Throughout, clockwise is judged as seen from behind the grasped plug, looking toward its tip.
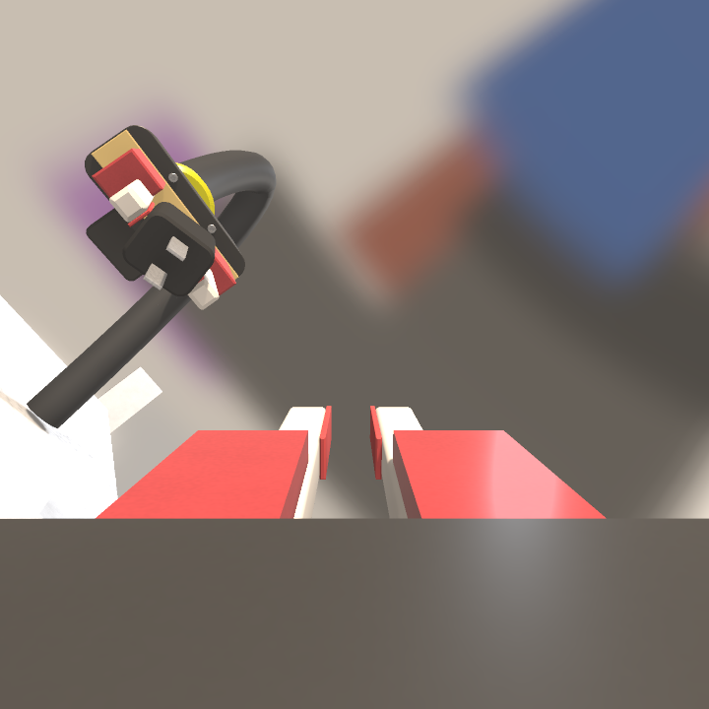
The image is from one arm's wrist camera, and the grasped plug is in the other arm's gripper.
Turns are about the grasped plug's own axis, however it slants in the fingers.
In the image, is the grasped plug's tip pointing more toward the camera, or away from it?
toward

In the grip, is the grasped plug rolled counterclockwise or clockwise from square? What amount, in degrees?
clockwise, 16°
